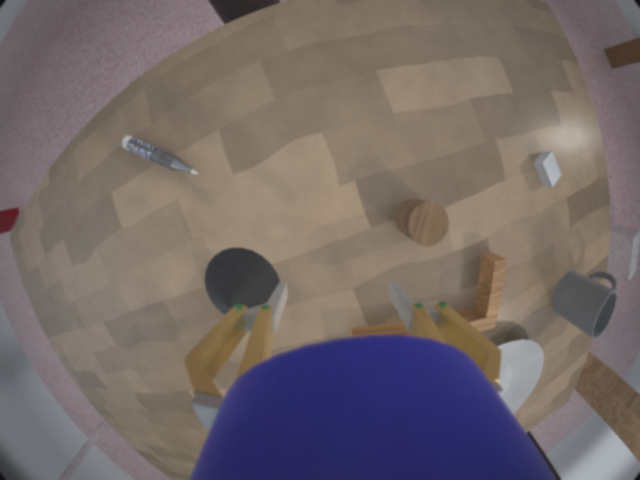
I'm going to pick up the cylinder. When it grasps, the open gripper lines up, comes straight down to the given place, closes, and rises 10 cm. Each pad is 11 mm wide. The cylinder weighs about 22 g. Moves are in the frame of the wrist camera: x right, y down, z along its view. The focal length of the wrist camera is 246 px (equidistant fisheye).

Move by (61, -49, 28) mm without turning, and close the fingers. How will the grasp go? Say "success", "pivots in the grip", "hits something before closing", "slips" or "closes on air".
success
